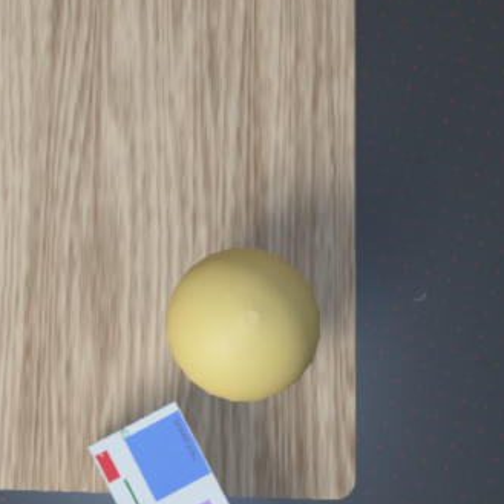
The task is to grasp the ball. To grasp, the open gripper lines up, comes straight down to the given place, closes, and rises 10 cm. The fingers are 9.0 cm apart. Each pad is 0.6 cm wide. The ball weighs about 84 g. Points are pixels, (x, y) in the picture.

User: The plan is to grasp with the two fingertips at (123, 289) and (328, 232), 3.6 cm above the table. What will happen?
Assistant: It slips out as the fingers close.
